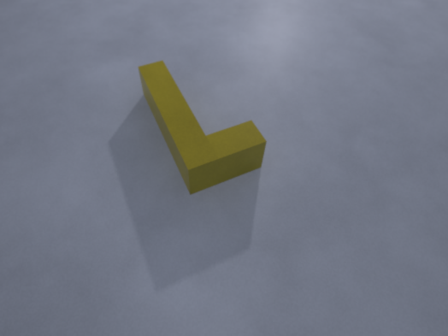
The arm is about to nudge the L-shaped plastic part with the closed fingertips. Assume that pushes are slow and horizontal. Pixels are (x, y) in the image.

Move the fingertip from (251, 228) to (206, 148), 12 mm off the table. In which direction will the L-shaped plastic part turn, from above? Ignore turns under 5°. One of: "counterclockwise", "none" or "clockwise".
none
